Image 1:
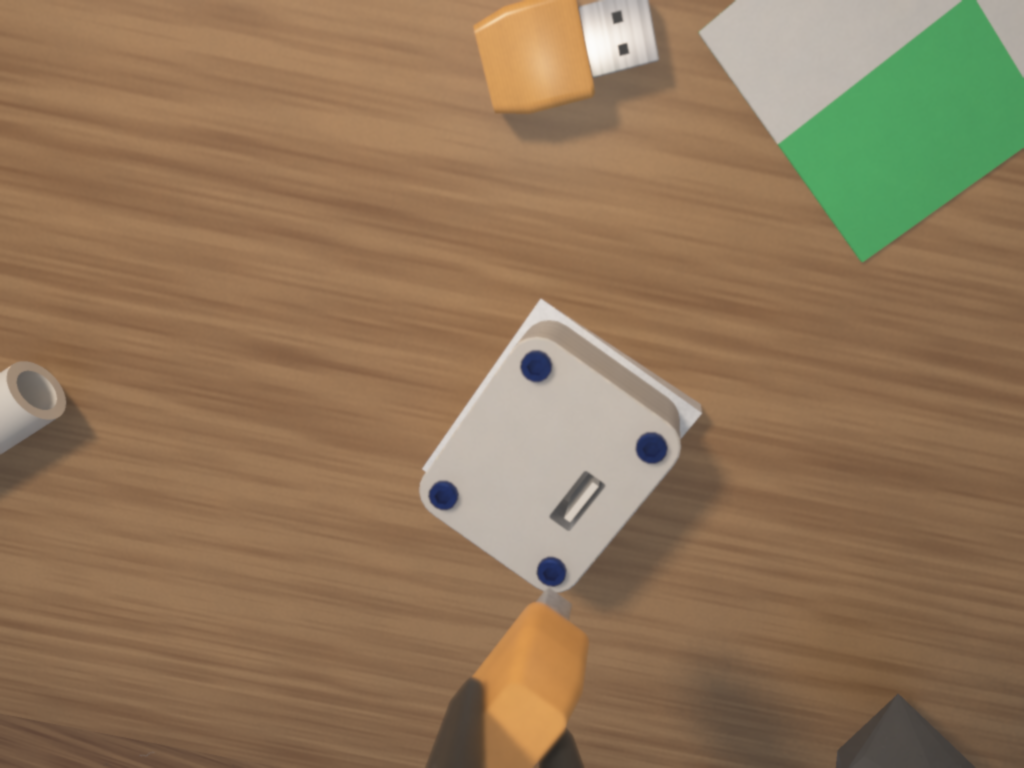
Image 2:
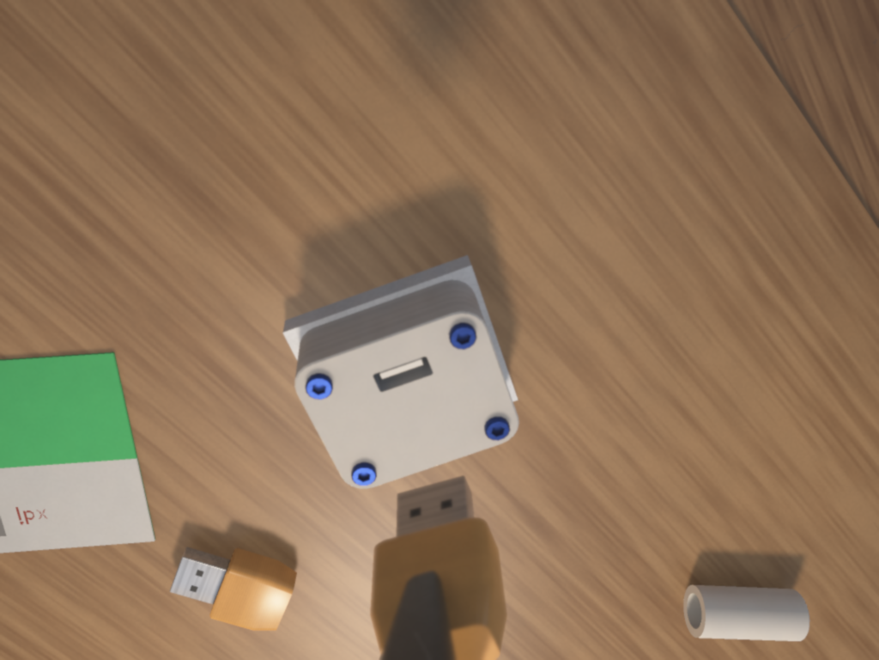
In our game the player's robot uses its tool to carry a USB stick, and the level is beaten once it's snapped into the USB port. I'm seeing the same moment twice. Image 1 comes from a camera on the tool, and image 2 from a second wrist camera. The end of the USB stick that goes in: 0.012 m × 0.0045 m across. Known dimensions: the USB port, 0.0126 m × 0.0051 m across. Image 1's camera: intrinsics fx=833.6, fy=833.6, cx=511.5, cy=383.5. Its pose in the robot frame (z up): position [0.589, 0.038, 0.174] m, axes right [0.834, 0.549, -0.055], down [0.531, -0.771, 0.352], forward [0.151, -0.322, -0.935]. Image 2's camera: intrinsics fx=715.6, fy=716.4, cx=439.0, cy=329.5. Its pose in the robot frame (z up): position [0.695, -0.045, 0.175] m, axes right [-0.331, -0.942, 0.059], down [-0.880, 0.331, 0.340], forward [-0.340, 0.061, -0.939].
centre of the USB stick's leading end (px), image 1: (537, 624)
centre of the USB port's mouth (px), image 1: (577, 501)
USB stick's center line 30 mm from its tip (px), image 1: (504, 745)
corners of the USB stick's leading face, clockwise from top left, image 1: (548, 585), (573, 603), (526, 662), (502, 644)
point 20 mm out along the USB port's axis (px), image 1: (564, 548)
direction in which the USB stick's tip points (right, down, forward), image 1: [0.15, -0.18, 0.97]
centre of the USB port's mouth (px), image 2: (403, 374)
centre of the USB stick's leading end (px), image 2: (434, 492)
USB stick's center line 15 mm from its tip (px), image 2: (437, 563)
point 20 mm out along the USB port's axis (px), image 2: (409, 428)
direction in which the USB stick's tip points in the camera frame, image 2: [-0.03, -0.52, 0.85]
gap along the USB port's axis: 40 mm
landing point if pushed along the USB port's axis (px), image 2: (415, 369)
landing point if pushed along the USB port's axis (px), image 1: (569, 512)

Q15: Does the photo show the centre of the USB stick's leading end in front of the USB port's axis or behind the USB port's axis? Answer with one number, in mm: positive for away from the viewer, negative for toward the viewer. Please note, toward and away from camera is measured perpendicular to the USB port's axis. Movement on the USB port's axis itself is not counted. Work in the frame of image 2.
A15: -1

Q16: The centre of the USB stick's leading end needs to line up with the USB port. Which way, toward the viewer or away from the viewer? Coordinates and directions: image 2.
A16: away

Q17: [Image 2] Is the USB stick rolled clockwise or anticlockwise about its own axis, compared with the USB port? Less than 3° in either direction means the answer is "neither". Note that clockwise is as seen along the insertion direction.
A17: neither

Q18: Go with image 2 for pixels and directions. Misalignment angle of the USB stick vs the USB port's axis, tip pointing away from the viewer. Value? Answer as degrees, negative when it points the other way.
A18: -3

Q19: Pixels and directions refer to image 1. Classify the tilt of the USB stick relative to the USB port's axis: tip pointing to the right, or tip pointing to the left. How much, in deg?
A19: 0°

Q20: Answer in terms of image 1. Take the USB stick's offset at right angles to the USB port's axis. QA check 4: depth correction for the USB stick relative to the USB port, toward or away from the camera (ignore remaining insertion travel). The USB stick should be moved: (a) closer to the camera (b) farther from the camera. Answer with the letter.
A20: a

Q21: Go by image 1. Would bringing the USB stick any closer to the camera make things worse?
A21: No
